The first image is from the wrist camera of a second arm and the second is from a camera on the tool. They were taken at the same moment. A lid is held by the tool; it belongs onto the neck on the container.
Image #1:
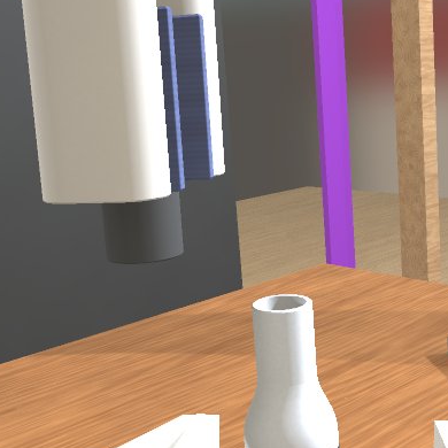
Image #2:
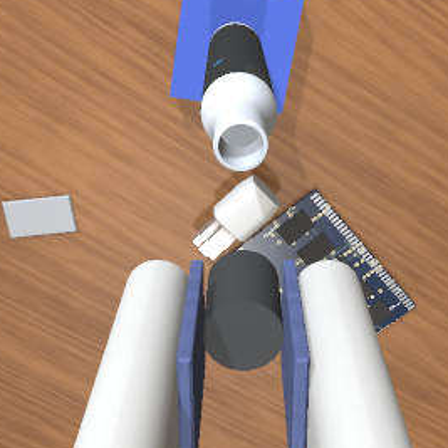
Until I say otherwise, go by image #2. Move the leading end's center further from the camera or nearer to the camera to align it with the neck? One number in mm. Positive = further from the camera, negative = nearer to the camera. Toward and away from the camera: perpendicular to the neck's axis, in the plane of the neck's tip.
-27.2
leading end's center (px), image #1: [145, 255]
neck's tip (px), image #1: [281, 302]
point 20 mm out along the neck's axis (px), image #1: [274, 201]
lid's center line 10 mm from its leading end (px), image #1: [141, 206]
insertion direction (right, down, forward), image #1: [0.06, 0.98, 0.18]
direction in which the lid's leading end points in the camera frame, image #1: [0.05, 0.98, 0.17]
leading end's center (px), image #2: [243, 281]
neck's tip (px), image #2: [240, 146]
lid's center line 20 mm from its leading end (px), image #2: [243, 332]
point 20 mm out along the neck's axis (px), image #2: [242, 179]
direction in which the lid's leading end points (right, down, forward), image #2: [0.00, -0.37, 0.93]
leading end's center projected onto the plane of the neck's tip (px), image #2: [242, 260]
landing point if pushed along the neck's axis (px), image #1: [150, 303]
